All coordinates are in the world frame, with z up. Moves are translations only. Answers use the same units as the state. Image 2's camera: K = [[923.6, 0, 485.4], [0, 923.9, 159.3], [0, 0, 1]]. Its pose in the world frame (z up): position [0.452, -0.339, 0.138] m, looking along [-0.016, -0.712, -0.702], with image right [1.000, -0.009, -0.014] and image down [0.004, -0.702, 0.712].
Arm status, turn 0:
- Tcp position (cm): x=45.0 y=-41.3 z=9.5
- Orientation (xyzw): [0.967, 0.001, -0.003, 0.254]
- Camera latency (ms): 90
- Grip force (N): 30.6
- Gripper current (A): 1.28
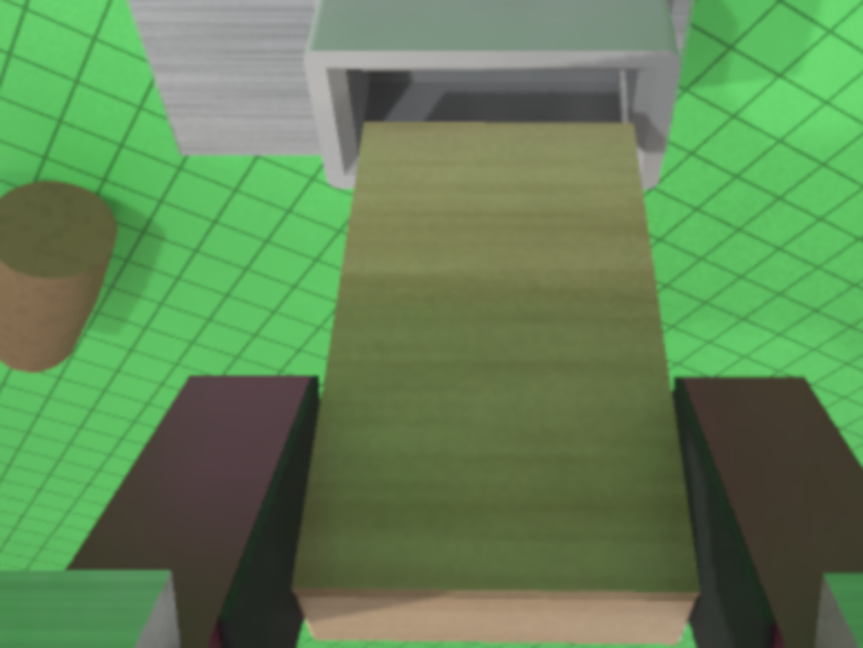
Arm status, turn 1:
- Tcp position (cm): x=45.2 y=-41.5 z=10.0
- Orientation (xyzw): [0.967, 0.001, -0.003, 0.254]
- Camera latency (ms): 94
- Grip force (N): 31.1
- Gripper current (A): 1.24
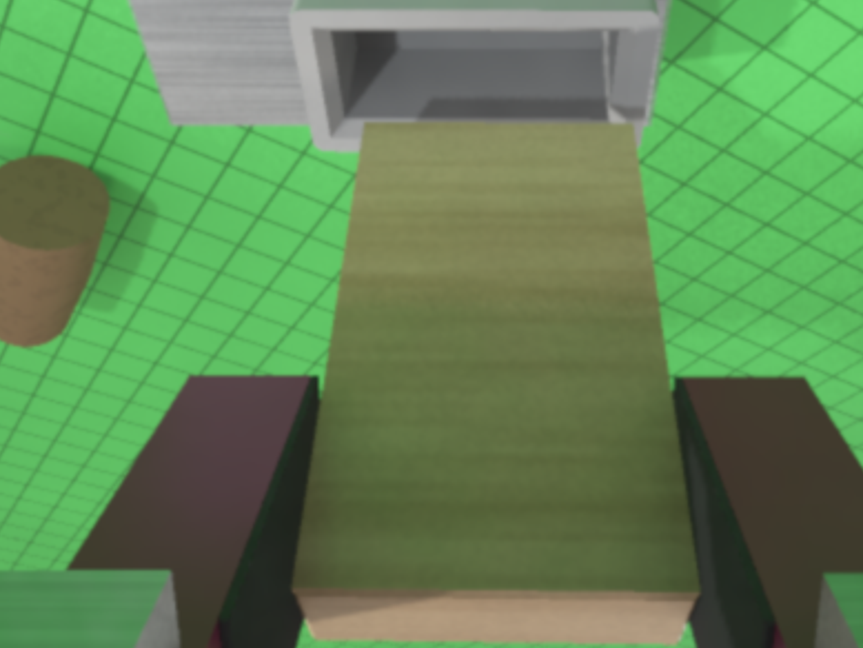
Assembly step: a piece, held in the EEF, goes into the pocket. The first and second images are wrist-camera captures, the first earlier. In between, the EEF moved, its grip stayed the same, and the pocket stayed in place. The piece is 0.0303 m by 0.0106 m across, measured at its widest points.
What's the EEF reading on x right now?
45.2 cm

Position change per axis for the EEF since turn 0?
x=0.2 y=-0.2 z=0.5
